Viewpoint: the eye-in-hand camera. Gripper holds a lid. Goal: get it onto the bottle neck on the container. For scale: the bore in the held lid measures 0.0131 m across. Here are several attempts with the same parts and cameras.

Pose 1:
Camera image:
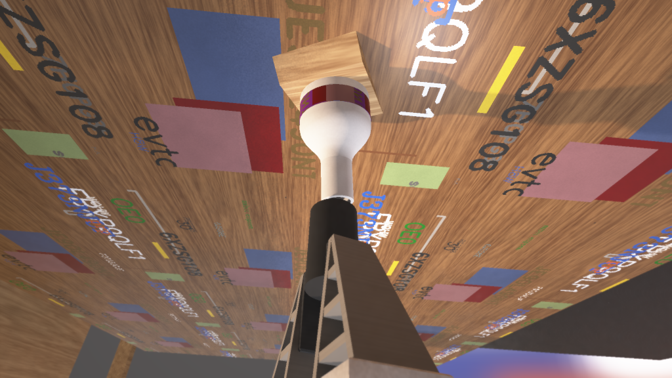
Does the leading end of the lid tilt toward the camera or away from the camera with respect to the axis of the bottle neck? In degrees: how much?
20° away

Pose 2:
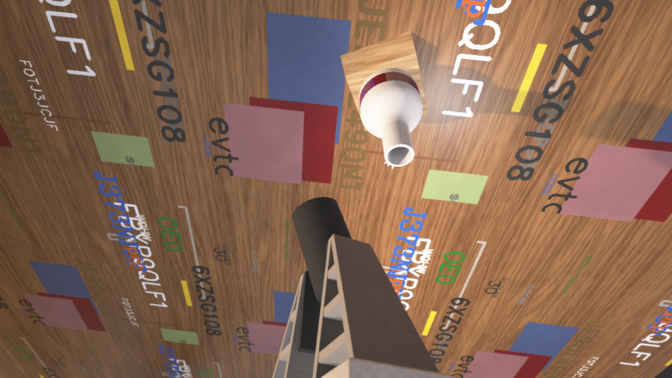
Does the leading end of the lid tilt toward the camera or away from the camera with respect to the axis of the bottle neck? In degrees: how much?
10° toward
